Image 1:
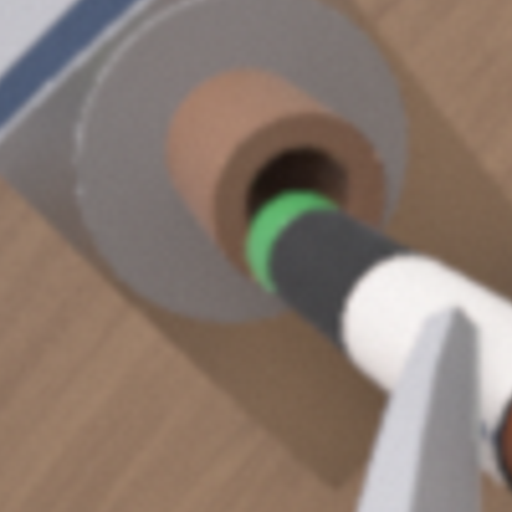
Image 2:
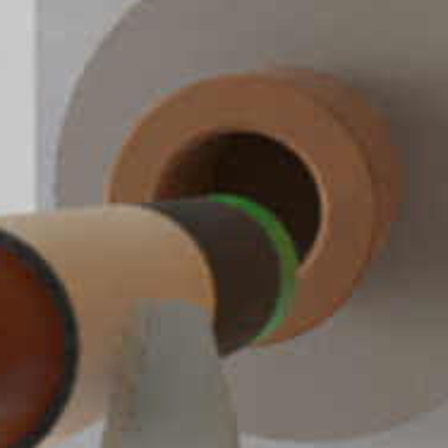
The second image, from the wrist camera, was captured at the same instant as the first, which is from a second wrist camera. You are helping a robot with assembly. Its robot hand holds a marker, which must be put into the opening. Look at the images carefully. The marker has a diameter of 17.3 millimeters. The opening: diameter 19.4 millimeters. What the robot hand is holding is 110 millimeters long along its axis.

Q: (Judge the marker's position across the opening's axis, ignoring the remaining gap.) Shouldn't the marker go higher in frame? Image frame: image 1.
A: Yes
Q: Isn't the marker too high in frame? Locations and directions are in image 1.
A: No
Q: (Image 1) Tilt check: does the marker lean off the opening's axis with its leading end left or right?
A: left
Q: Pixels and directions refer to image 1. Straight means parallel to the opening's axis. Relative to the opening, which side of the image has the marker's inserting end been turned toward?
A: Left
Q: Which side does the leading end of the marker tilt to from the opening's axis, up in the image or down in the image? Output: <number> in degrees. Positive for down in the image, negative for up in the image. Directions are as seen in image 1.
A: 5
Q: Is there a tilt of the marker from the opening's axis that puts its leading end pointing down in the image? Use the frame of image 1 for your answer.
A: yes
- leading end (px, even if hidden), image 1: x=296, y=244
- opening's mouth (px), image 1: x=301, y=202
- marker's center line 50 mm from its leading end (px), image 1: x=427, y=335
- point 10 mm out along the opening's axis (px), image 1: x=319, y=220
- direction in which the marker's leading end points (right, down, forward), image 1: [-0.48, -0.19, 0.86]
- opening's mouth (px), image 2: x=240, y=212
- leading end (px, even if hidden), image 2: x=223, y=272
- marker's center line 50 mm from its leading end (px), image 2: x=95, y=308
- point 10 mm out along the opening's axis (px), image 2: x=226, y=221
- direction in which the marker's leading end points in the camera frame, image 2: [0.08, 0.08, 0.99]
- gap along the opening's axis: 11.1 mm
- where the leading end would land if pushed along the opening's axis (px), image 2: x=238, y=259
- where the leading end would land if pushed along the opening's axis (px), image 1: x=276, y=223
